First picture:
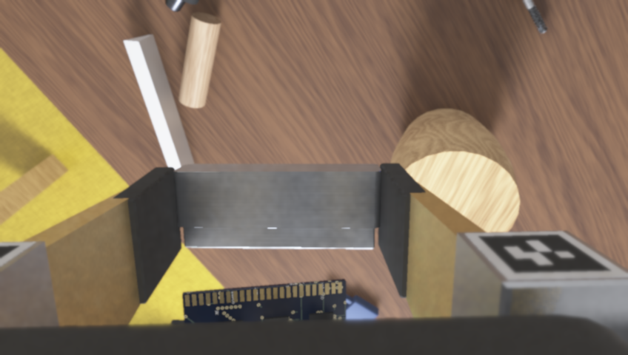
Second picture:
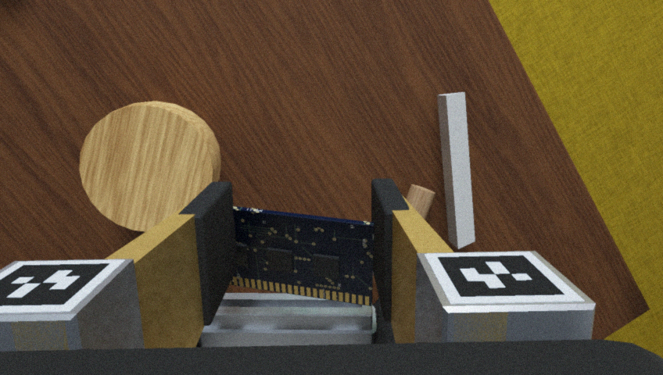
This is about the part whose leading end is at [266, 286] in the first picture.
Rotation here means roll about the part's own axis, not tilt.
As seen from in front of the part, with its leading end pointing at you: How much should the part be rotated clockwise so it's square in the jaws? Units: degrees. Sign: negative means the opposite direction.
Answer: +14
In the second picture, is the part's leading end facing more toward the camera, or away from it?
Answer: Away
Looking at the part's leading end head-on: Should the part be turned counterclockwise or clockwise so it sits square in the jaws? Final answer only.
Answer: Clockwise
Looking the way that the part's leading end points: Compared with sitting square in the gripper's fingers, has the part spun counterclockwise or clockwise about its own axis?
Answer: Clockwise
